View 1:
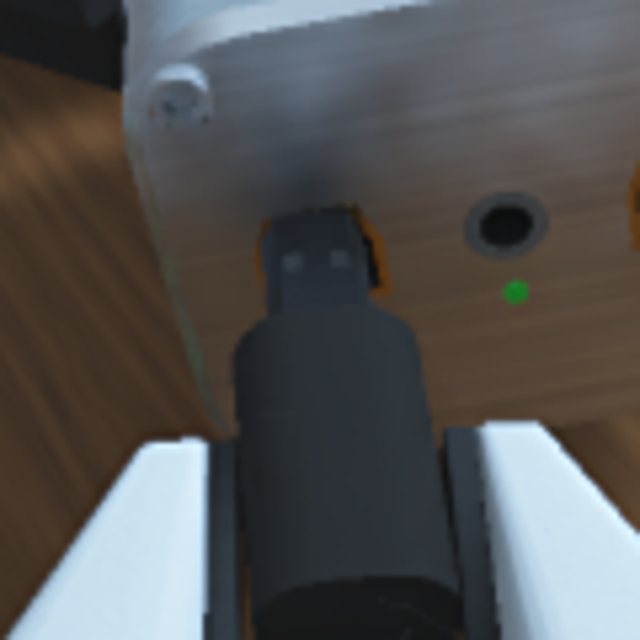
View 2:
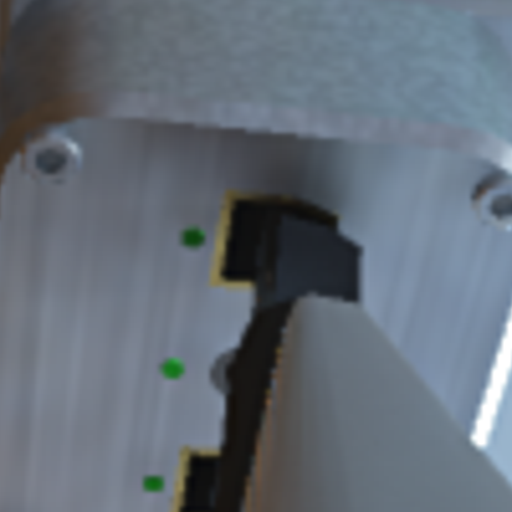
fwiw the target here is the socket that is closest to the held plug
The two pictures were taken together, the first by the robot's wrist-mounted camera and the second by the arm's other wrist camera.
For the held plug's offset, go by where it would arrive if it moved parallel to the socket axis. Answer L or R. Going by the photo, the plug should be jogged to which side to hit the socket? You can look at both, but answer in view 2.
L

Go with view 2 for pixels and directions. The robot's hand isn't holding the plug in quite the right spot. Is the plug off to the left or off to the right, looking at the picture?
It's off to the right.

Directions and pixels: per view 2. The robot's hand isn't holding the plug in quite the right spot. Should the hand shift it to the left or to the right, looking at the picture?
It should shift it to the left.

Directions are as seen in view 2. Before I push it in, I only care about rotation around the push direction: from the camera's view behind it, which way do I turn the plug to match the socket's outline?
Counterclockwise

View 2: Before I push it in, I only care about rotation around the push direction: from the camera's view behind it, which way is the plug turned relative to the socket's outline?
Clockwise

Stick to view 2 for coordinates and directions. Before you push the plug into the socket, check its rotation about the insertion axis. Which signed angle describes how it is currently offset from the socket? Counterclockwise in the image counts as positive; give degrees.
-8°
